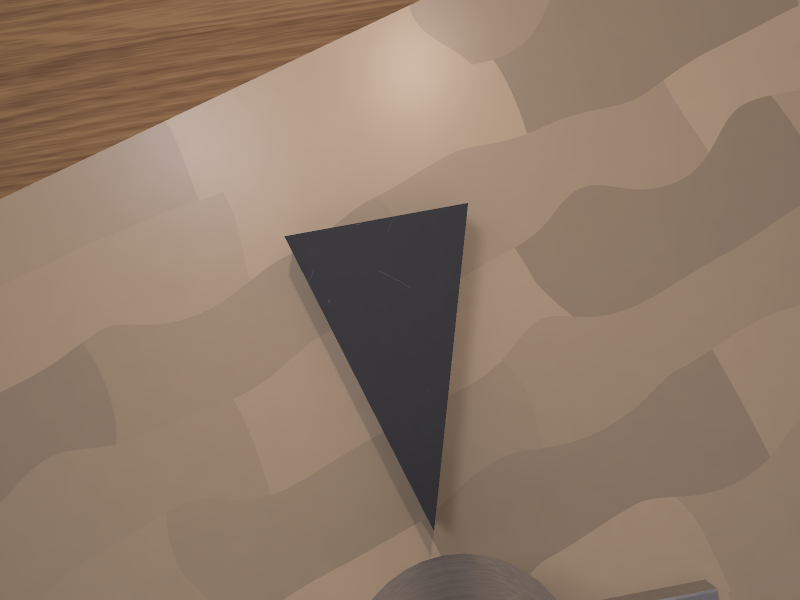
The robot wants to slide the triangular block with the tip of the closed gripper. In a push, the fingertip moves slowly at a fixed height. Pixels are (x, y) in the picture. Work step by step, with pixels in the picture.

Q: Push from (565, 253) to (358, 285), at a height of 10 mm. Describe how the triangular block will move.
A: Center of mass: (395, 321)
Looking along the push, its line passes 15 mm right of the center of mass.
Pushing on the right turns it counterclockwise.
Answer: It slides, and turns counterclockwise by about 45° (seen from above).
